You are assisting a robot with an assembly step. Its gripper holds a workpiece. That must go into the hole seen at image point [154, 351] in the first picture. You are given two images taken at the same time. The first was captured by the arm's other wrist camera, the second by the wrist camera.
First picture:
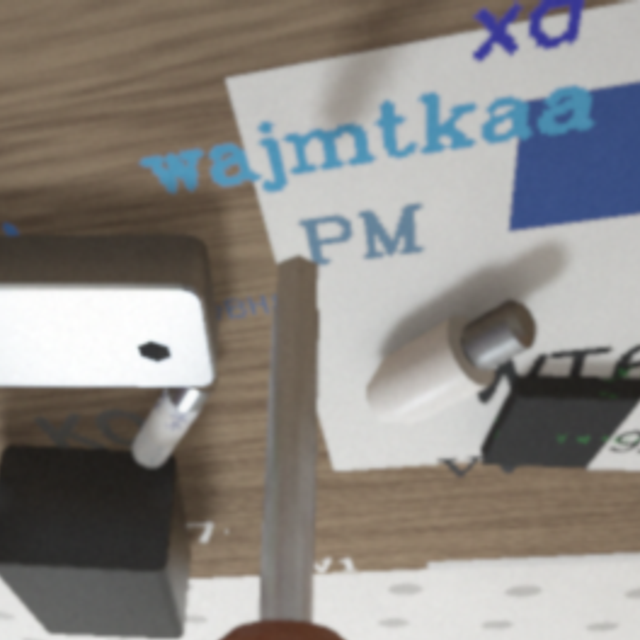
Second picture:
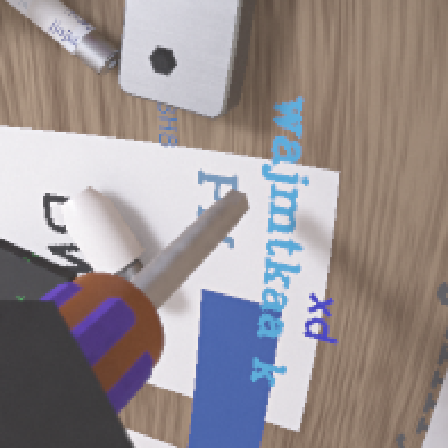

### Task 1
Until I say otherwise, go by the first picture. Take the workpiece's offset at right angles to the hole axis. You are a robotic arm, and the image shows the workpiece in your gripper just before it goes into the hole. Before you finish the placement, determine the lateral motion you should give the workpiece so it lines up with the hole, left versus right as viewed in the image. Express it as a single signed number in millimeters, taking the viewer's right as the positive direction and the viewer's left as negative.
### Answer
-27.2 mm
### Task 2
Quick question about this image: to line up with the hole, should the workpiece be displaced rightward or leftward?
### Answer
It should be displaced leftward.
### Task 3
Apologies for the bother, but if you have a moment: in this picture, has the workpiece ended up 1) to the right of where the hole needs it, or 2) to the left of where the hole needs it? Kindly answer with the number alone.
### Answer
1
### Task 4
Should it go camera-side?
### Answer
No.
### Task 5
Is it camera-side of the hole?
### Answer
Yes.
